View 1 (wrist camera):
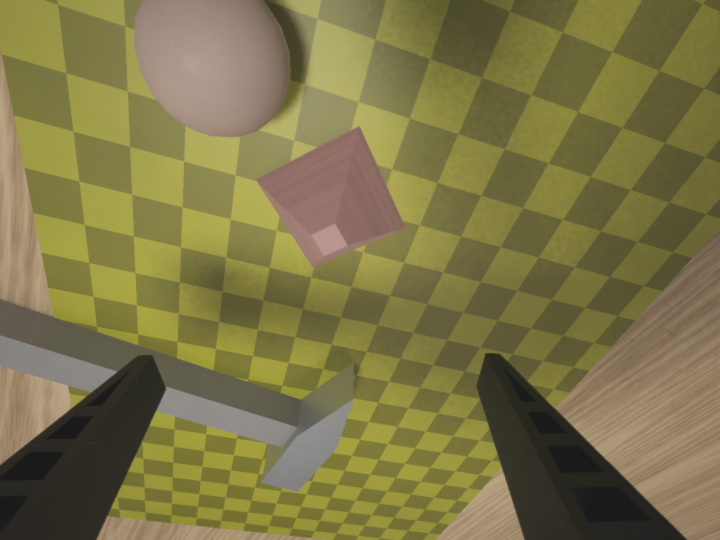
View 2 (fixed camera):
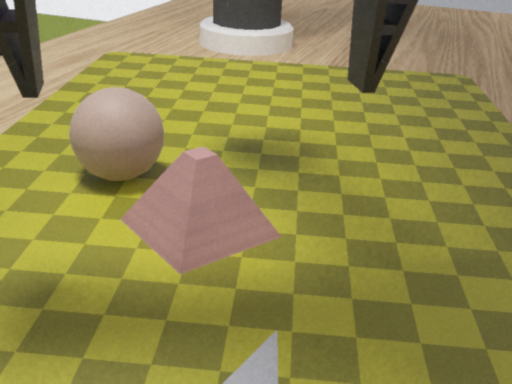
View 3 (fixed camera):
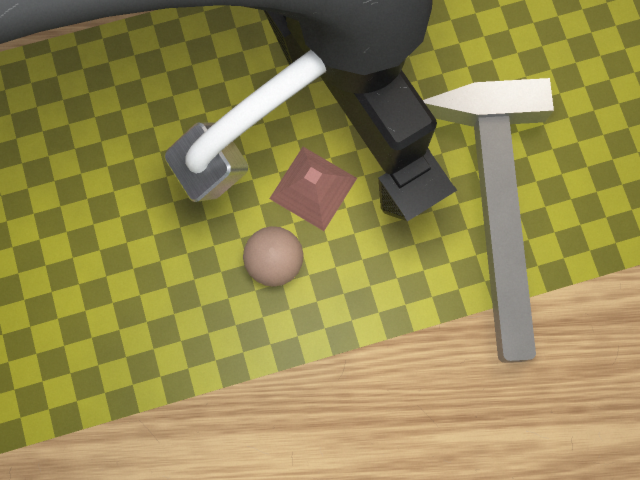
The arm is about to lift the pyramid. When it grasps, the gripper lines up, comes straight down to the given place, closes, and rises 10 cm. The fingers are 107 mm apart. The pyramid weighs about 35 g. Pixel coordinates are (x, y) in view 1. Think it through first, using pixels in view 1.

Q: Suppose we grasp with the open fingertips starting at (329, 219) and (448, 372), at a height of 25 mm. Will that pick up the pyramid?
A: Way in: a finger hits the pyramid at (311, 234).
Answer: No.
